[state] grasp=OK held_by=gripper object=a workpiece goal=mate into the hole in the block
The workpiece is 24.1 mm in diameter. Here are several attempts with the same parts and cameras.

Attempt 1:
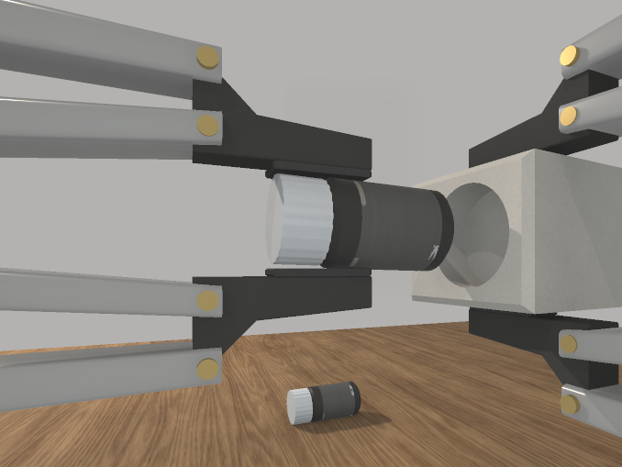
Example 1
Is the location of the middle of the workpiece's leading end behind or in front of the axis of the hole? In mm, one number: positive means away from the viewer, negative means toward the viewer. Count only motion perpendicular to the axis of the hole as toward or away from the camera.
+5.7
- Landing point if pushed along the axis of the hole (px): (454, 232)
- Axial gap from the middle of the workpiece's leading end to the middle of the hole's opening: 8.0 mm

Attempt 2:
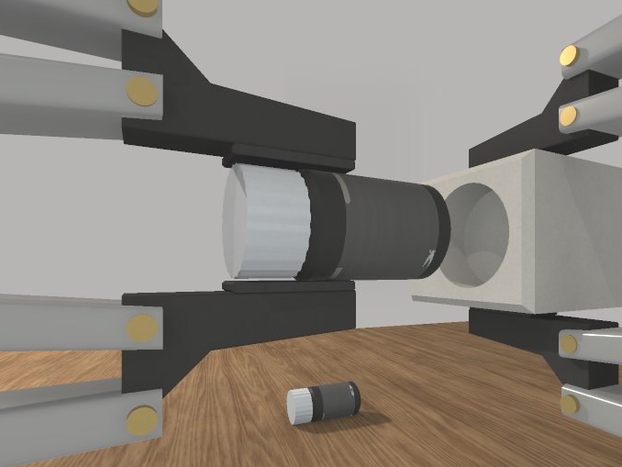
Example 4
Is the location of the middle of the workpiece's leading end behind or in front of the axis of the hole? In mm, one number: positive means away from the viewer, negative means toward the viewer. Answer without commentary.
-6.9
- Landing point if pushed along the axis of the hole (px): (484, 236)
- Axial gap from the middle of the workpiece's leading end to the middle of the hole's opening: 21.5 mm

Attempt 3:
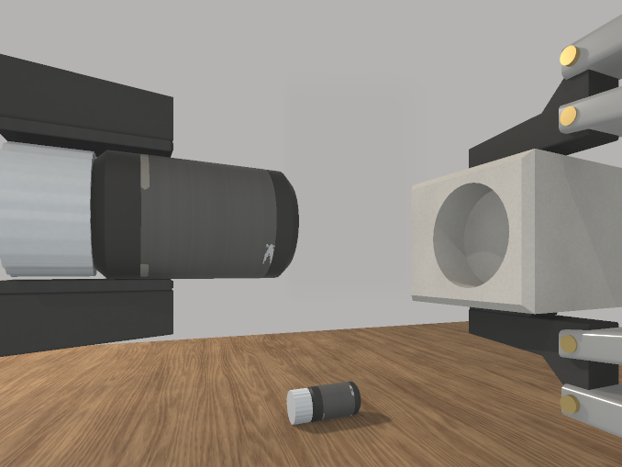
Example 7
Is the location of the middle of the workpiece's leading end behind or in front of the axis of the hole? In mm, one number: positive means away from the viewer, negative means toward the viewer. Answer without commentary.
0.0
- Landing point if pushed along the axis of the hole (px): (466, 235)
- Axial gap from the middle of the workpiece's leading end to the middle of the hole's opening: 57.1 mm

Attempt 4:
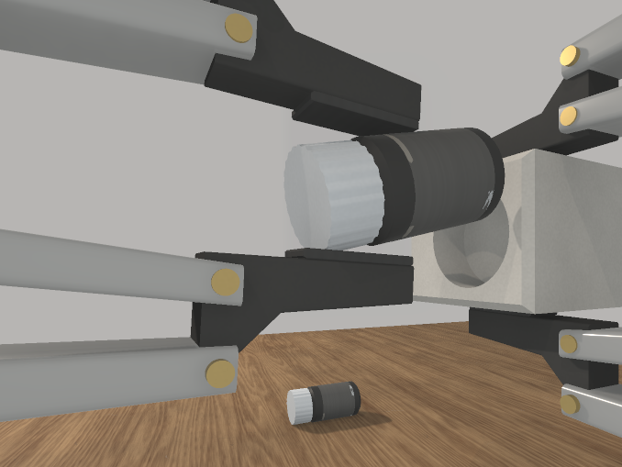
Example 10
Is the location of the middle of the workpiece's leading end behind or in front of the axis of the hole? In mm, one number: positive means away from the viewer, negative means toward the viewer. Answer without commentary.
-8.4
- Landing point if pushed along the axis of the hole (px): (497, 179)
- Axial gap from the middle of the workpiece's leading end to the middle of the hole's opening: 9.2 mm

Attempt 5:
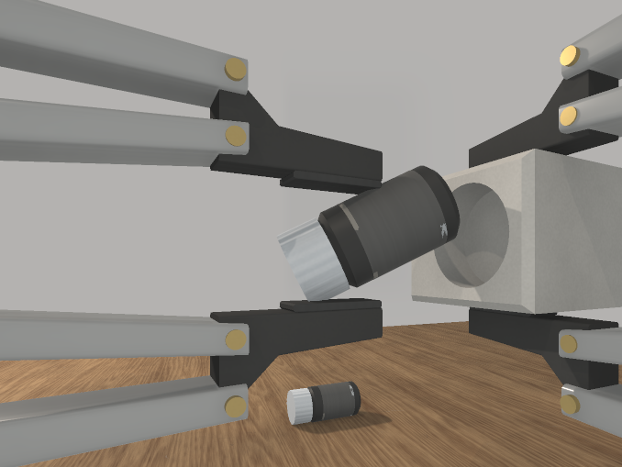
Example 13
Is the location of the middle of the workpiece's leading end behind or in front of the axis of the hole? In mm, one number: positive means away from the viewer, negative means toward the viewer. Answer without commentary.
+5.4
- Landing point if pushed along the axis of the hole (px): (458, 202)
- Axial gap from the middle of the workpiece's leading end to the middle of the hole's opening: 6.8 mm

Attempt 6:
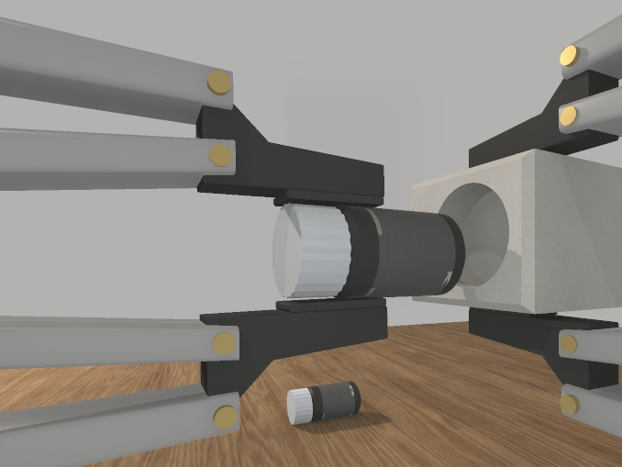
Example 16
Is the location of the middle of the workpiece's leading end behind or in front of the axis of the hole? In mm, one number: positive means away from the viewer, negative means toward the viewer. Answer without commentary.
+2.8
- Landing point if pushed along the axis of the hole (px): (459, 255)
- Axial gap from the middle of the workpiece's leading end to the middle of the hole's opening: 6.9 mm
